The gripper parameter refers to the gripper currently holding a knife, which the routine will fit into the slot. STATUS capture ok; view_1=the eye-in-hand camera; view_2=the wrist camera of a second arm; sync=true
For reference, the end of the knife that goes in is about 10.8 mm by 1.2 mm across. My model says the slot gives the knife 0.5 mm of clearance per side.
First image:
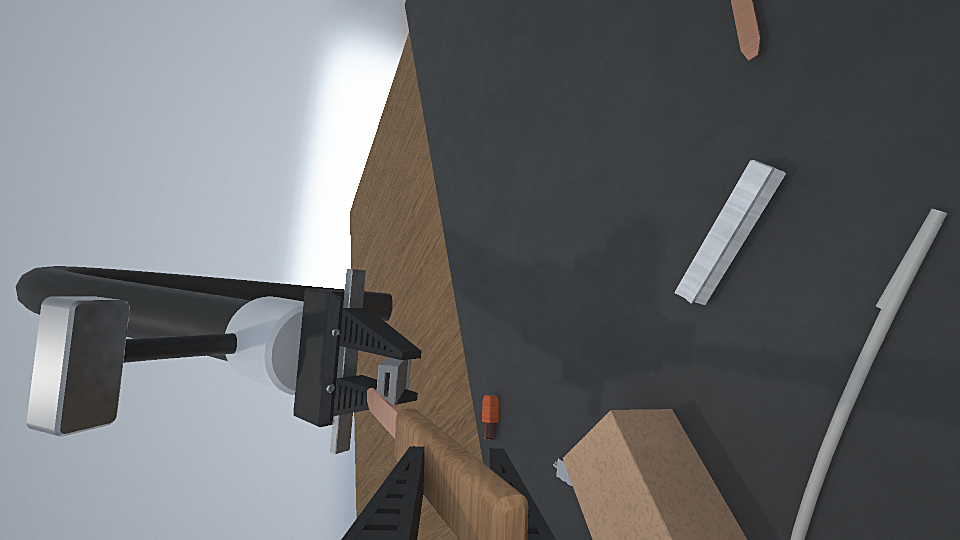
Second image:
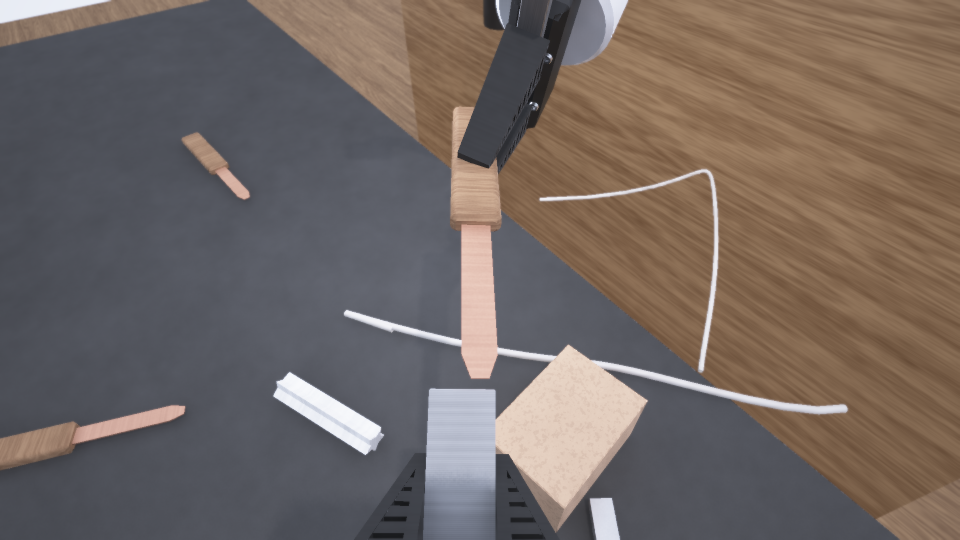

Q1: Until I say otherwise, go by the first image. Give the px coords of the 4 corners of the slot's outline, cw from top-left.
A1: (385, 373), (390, 373), (387, 397), (383, 396)

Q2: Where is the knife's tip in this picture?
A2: (367, 395)

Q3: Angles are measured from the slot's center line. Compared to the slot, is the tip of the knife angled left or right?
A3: Left.

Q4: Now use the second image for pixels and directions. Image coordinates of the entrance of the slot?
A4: (462, 389)

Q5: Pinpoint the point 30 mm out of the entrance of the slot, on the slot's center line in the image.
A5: (464, 293)

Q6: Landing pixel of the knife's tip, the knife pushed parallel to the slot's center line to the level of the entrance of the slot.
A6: (480, 388)

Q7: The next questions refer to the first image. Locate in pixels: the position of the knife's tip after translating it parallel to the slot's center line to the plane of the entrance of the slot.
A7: (368, 394)

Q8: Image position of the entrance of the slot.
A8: (386, 385)

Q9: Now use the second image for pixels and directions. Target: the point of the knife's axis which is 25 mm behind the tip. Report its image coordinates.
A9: (478, 309)

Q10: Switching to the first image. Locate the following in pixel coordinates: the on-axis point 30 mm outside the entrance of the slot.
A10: (374, 400)

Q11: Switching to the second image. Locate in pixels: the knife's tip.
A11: (480, 378)

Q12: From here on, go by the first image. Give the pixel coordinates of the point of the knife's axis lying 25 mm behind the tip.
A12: (379, 407)

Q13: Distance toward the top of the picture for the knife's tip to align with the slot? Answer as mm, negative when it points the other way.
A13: 4.4

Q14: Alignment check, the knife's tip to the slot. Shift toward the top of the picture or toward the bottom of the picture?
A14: up
